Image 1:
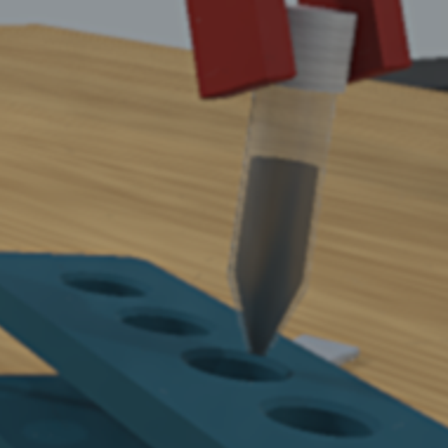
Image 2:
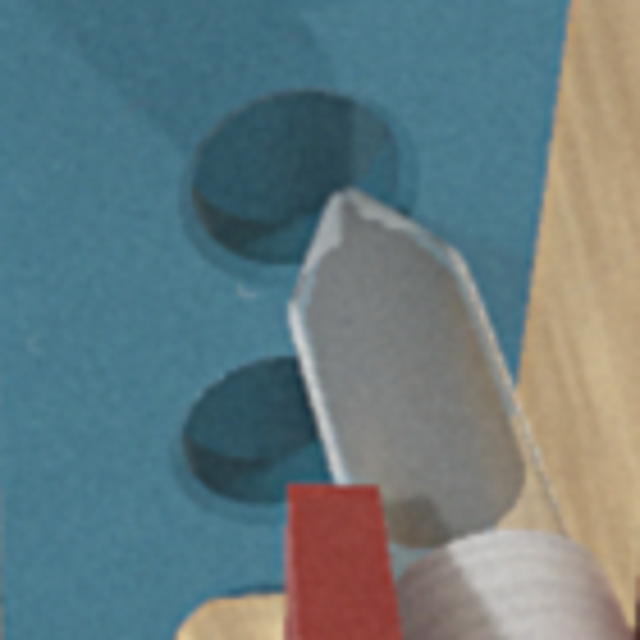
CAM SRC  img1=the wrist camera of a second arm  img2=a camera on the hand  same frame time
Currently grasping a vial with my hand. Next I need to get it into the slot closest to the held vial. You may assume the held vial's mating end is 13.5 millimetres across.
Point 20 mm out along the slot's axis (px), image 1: (253, 246)
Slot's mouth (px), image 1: (236, 364)

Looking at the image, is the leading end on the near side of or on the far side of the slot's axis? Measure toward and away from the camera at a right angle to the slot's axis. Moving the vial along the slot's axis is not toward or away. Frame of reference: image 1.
Far side

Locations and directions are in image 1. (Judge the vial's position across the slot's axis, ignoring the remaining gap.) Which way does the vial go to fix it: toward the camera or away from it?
Toward the camera, 1.5 mm.
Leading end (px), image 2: (348, 207)
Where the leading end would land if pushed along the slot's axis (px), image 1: (255, 365)
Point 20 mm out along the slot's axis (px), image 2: (351, 352)
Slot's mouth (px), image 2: (300, 190)
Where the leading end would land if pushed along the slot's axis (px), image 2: (343, 191)
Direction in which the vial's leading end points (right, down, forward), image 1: [-0.13, 0.99, 0.07]
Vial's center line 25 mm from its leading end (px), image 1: (278, 205)
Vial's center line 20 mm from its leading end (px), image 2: (404, 372)
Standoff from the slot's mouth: 2.1 mm
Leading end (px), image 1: (257, 353)
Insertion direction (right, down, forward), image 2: [-0.16, -0.53, 0.84]

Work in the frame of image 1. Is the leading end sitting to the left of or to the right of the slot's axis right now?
Right

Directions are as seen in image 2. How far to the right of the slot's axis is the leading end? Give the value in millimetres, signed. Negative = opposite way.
+3.1

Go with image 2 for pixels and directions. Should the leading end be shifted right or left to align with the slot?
Left
